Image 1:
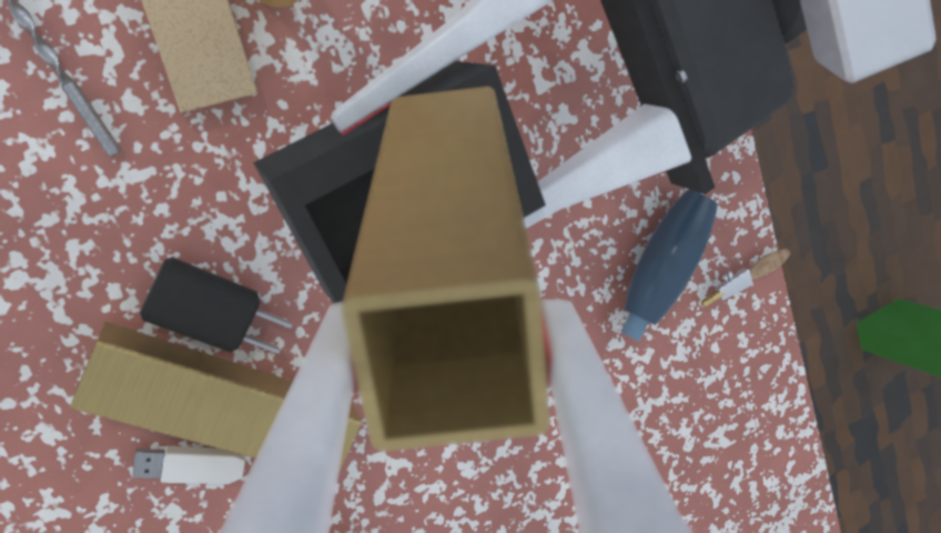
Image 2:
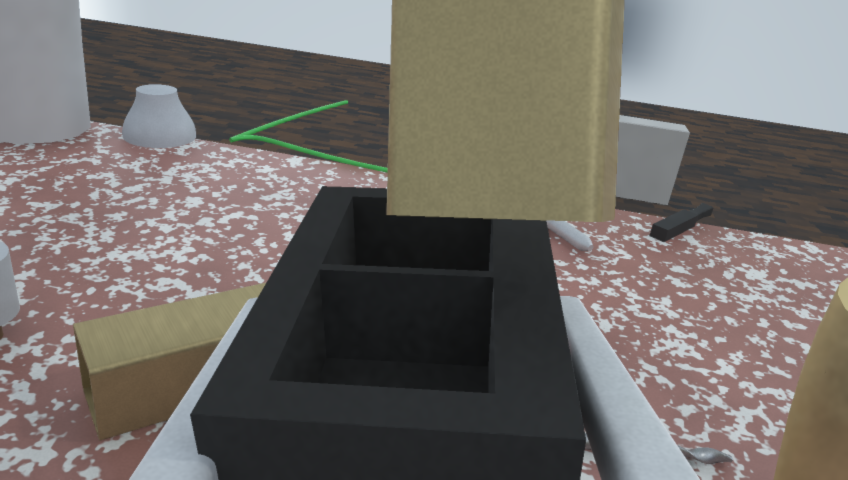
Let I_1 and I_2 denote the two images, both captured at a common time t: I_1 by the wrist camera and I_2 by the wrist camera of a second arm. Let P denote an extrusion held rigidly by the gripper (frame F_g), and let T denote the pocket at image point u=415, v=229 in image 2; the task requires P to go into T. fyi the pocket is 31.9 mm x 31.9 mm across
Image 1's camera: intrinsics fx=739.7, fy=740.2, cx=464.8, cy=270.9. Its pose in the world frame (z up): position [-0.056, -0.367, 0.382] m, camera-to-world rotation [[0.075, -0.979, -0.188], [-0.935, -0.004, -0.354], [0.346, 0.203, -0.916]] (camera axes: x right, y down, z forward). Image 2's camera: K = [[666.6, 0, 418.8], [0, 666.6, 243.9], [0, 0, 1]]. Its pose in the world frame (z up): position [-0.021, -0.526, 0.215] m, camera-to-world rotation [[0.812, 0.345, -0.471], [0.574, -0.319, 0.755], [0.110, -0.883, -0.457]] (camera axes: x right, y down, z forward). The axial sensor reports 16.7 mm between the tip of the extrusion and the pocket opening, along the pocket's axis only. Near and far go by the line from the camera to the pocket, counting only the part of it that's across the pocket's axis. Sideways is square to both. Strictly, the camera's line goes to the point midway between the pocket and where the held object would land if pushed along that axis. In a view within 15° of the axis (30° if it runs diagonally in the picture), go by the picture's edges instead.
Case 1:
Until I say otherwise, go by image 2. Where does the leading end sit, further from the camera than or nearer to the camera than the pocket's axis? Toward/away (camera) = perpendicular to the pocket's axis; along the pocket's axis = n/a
Nearer
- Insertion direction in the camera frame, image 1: [-0.40, -0.29, 0.87]
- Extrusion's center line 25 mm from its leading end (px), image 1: (448, 172)
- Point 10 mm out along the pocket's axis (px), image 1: (382, 232)
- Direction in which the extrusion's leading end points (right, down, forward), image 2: [-0.03, 1.00, 0.06]
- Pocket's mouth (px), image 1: (372, 225)
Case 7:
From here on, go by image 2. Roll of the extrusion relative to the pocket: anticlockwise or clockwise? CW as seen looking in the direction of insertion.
Clockwise
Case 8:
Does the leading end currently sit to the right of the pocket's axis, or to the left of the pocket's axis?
Right
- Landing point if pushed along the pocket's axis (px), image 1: (428, 135)
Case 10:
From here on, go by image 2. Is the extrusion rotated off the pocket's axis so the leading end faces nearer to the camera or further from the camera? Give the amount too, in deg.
24 degrees nearer
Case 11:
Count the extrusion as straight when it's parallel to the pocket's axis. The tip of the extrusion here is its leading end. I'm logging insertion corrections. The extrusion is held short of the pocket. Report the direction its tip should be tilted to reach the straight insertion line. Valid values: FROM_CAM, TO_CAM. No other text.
FROM_CAM
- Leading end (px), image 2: (508, 217)
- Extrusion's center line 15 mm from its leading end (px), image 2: (512, 119)
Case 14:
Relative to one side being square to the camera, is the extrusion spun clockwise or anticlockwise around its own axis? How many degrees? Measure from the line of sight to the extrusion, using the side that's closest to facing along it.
12 degrees clockwise
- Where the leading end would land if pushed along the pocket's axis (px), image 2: (502, 308)
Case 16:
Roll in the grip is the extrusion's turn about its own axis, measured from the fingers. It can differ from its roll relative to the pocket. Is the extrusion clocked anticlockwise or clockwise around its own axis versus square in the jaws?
Anticlockwise
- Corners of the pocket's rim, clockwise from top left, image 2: (352, 196), (492, 201), (493, 271), (321, 263)
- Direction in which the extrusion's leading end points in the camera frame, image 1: [-0.02, -0.47, 0.88]
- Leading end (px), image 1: (448, 142)
